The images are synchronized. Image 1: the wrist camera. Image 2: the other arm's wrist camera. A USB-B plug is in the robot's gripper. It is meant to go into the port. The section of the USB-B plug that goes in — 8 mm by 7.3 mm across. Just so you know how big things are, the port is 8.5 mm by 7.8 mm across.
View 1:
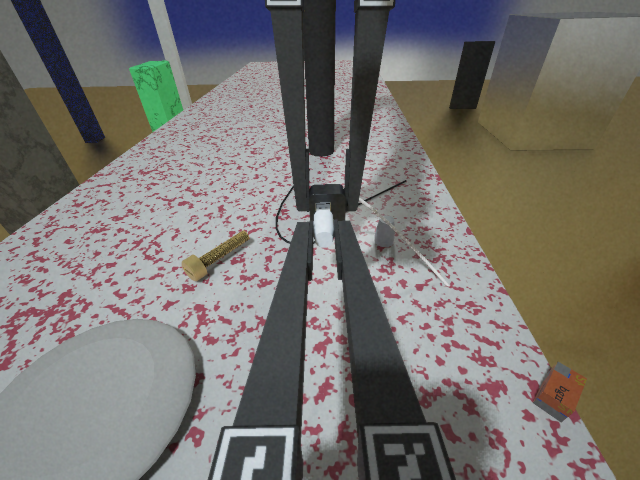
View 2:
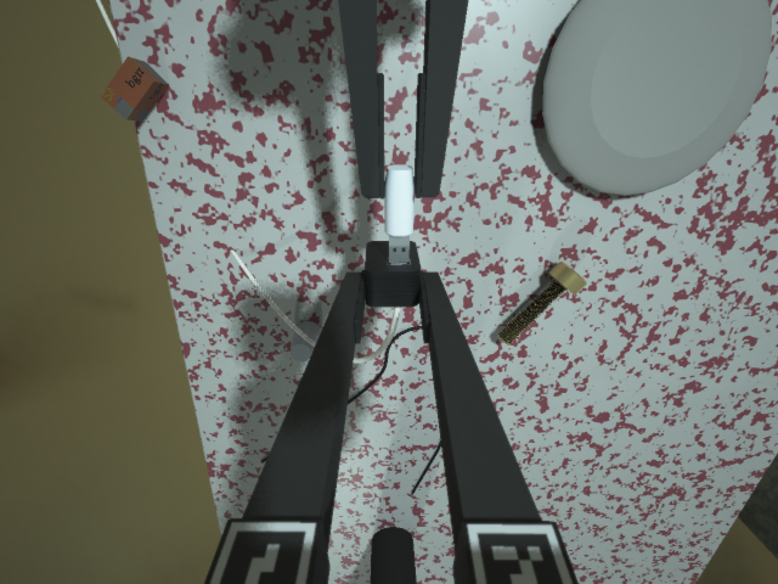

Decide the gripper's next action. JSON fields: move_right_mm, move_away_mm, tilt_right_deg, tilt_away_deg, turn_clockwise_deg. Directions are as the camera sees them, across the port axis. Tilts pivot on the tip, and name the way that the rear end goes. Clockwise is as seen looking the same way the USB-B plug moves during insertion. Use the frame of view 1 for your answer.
{"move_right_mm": 0.0, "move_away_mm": -0.1, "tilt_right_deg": 0, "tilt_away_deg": 0, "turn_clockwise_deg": 0}
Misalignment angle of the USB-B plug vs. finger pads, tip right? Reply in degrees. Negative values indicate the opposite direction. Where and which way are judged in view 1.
0
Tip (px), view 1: (323, 209)
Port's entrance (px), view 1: (323, 209)
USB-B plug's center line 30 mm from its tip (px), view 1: (323, 233)
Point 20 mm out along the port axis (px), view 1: (323, 224)
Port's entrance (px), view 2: (398, 260)
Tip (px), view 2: (398, 259)
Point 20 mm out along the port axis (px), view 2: (399, 212)
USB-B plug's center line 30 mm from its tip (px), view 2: (399, 184)
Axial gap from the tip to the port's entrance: 0 mm
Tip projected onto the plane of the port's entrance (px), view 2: (398, 260)
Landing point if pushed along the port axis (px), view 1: (323, 209)
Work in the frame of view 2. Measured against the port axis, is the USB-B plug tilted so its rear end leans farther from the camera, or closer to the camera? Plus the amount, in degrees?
0 degrees
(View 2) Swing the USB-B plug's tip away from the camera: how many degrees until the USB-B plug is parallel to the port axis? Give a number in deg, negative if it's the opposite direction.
0
